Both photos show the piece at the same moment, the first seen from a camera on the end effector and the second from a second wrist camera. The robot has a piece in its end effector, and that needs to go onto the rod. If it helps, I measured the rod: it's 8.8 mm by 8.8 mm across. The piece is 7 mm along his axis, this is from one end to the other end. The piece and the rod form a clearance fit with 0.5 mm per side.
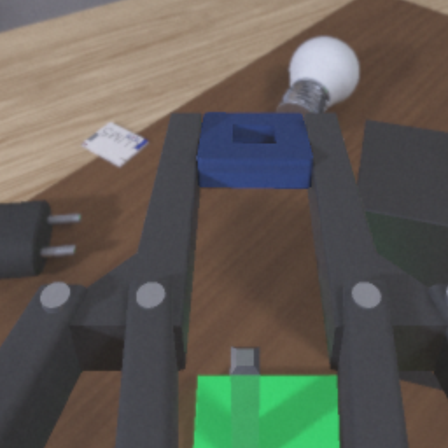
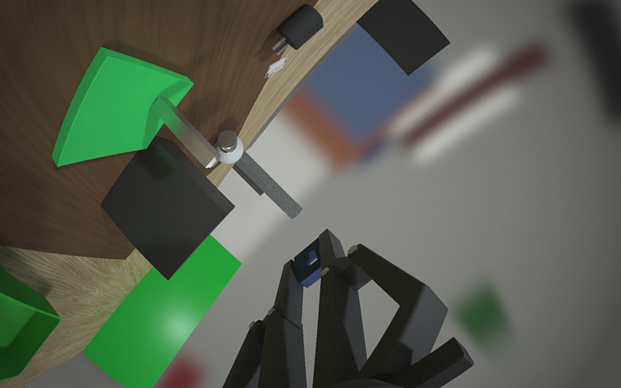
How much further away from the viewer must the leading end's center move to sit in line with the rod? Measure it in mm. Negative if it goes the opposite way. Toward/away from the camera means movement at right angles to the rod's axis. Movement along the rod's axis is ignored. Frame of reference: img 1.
0.7

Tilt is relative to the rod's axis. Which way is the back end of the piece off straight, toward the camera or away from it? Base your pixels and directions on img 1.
Away from the camera, by 16°.

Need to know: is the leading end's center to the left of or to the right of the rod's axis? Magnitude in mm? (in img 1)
Right, 1.8 mm
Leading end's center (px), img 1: [253, 161]
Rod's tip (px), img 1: [245, 357]
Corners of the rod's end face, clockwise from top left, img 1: [236, 348], [253, 348], [254, 365], [236, 365]
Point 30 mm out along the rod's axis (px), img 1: [245, 294]
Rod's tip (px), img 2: [215, 163]
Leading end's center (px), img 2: [309, 258]
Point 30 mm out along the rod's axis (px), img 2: [252, 200]
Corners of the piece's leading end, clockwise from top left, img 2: [293, 257], [320, 235], [329, 259], [298, 283]
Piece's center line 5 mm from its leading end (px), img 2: [315, 262]
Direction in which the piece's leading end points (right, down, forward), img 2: [-0.66, -0.61, -0.43]
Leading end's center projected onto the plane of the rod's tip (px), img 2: [212, 165]
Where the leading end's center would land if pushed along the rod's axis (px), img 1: [251, 359]

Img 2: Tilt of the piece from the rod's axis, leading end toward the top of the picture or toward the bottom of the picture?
Down

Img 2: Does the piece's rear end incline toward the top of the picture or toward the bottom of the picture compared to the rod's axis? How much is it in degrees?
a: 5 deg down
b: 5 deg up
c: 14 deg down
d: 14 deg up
b
